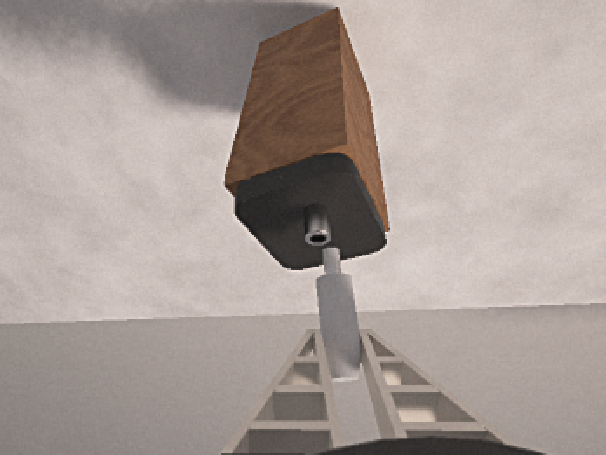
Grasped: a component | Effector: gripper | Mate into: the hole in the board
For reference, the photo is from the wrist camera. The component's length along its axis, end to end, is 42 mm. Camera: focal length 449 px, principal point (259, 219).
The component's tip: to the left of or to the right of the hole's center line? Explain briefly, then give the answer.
Leading end at (330, 248), hole at (318, 238)
Gap along the axis ≈ 4.3 mm
Pushed straight in, it lands at (329, 237)
Its miss has a component of 11.0 px right
Scale that way ≈ 2.94 px/mm
Offset = 11.0 / 2.94 = 3.7 mm
Final answer: right
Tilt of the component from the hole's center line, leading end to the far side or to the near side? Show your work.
If it were straight, the component would be seen about 58° from end-on
It's seen about 66° from end-on
Its back end leans 66 - 58 = 8° to the far side, so its leading end points to the near side
Final answer: near side
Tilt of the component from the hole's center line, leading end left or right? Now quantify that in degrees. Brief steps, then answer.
Leading end at (330, 248)
30 mm back along its center line: (340, 338)
If it were straight, that would be at (338, 333)
The difference has a component of 2.2 px right
At about 3.36 px/mm, that's 2.2 / 3.36 = 0.7 mm
Its back end leans asin(0.7 / 30) = 1° that way, so its leading end points left
Final answer: left, 1 degree
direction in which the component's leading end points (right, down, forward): [-0.03, -0.88, 0.47]
